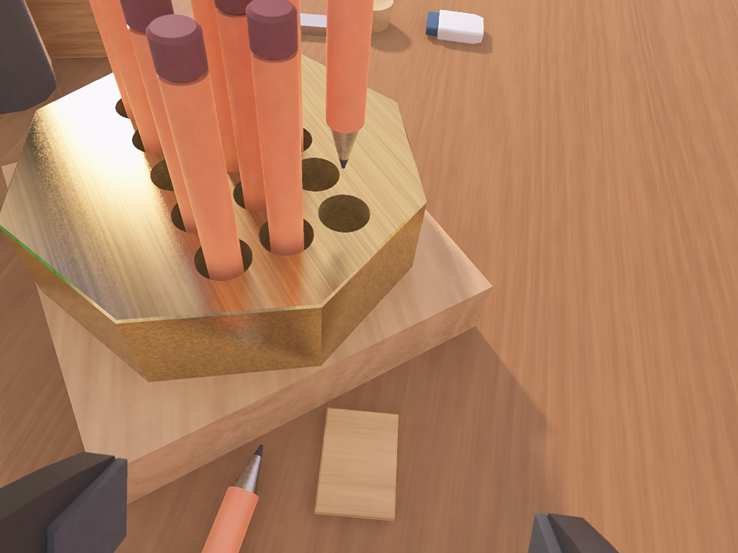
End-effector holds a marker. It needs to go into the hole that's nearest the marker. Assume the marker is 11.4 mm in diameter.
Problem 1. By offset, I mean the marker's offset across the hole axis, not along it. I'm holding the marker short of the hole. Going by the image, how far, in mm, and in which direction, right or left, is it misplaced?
1.1 mm, left
